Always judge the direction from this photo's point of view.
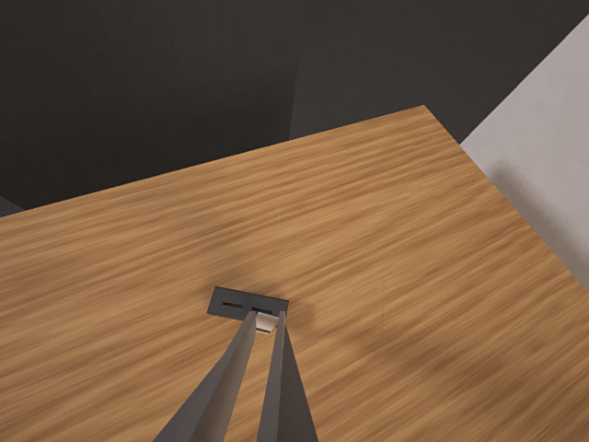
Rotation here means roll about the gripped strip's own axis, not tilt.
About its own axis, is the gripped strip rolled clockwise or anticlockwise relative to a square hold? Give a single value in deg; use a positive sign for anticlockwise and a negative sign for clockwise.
-10.1

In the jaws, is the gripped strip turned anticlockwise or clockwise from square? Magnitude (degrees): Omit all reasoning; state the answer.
Clockwise, 10.1°
